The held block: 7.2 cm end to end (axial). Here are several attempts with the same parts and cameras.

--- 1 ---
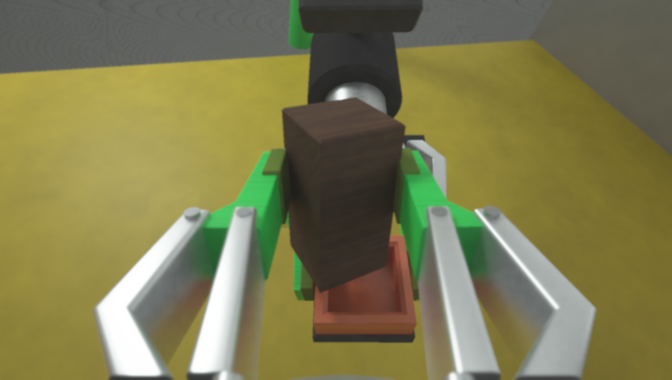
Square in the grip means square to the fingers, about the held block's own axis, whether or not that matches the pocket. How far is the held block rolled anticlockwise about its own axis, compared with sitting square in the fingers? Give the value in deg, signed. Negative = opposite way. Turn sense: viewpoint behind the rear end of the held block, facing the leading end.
29

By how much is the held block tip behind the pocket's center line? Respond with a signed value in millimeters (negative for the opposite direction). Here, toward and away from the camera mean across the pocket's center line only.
4.9

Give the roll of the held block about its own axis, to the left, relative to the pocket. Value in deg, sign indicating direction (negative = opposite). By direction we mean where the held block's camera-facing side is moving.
-28

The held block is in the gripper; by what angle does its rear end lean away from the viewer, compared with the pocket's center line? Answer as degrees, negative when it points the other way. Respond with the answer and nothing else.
18

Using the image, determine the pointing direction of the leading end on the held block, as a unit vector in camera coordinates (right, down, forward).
[-0.02, 0.84, 0.54]

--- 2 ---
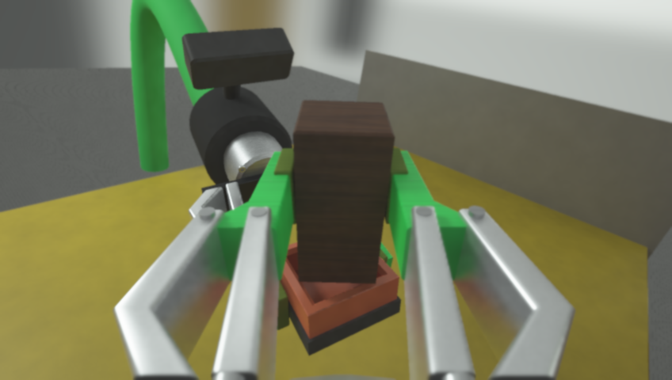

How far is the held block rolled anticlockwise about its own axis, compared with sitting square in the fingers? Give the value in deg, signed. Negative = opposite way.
0

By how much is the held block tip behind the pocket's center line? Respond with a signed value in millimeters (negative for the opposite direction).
-0.2

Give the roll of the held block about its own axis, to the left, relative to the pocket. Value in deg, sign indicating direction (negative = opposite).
29

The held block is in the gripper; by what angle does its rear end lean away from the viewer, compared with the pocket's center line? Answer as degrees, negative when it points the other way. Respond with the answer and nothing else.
-2

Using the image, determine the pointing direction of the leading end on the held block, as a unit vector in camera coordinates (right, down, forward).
[-0.03, 0.84, 0.54]
